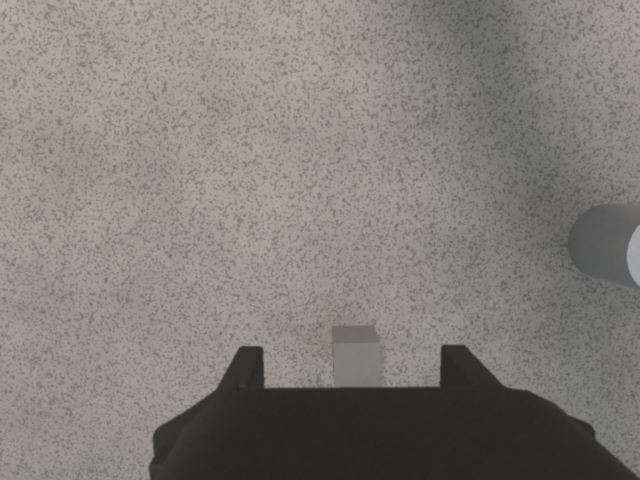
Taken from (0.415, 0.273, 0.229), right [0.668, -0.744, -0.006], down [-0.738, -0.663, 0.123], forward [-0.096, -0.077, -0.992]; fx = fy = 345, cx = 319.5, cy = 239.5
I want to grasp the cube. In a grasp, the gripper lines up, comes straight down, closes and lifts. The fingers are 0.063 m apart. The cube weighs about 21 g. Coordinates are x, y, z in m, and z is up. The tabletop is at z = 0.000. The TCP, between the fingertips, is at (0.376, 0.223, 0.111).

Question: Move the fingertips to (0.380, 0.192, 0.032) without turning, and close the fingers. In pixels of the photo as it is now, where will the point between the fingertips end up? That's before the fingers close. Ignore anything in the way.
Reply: (384, 333)

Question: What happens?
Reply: The fingers miss it, and close on air.

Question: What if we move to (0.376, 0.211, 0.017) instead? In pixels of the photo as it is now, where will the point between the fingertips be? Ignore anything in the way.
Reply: (353, 309)

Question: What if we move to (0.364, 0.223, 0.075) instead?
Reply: (328, 350)

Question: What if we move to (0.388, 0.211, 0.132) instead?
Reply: (415, 403)

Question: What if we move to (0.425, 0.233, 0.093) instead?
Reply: (414, 246)

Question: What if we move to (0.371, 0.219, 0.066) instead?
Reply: (344, 339)

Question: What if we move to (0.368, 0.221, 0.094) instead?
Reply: (338, 367)

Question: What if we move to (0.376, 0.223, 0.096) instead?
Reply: (348, 353)

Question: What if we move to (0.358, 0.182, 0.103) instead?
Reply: (396, 459)
